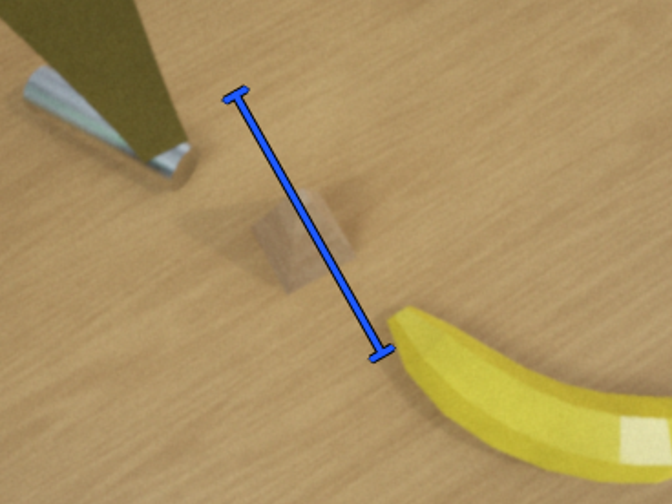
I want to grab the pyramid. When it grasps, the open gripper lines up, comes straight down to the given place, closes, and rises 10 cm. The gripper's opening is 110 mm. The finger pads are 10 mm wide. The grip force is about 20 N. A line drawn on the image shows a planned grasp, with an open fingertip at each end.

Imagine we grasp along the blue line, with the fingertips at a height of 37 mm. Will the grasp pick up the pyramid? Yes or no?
Yes
